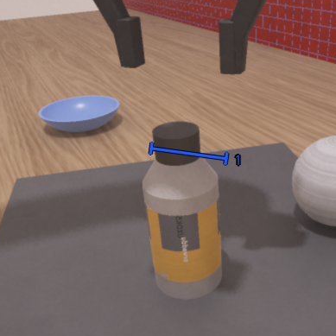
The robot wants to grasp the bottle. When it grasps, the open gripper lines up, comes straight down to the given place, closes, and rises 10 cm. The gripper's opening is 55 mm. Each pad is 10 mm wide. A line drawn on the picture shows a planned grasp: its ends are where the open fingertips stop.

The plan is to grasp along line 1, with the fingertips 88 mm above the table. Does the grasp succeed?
No.
